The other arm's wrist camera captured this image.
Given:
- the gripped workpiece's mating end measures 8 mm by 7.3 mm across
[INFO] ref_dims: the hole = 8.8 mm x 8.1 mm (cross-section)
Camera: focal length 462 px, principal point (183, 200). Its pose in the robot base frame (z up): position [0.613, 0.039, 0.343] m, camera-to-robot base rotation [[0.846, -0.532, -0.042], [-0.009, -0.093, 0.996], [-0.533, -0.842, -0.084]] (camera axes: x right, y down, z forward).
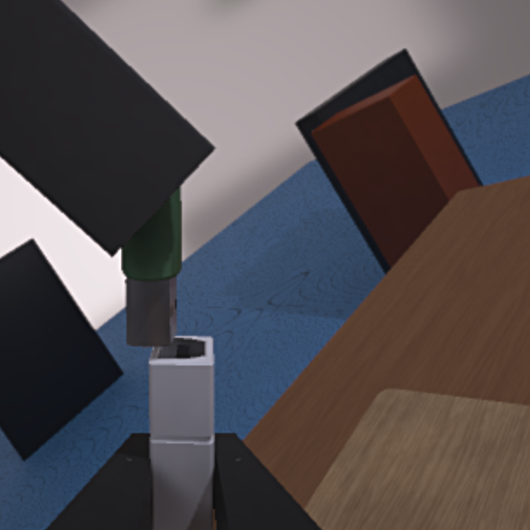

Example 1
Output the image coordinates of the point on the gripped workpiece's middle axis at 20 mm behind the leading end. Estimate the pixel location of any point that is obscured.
(151, 226)
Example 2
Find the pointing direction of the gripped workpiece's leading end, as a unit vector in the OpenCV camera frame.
[0.01, 0.99, 0.15]
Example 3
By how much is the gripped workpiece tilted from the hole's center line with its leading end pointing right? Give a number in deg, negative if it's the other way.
0
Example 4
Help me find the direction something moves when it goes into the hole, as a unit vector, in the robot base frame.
[-0.53, 0.01, -0.85]
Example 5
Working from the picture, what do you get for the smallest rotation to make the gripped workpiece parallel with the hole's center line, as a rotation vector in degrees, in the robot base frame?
[-2, 0, 1]
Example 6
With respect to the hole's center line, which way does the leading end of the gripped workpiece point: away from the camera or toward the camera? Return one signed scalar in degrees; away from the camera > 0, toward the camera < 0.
2
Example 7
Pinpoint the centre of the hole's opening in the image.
(182, 348)
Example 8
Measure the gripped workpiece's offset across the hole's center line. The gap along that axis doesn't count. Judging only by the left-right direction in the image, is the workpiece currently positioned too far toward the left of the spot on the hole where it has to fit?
Yes
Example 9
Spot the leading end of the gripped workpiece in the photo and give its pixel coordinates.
(153, 337)
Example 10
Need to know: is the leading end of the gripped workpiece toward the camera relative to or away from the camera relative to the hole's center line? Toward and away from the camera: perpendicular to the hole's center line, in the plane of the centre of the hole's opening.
Toward
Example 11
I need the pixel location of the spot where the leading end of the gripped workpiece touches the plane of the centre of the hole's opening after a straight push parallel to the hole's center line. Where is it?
(153, 351)
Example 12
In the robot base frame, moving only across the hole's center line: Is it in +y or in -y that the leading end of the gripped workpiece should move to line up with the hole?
+y
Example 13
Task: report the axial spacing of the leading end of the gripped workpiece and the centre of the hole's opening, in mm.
2.5 mm
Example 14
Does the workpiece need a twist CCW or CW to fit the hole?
It needs a 7° twist CCW.
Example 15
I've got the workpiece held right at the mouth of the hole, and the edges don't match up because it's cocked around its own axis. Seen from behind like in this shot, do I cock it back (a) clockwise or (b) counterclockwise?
b
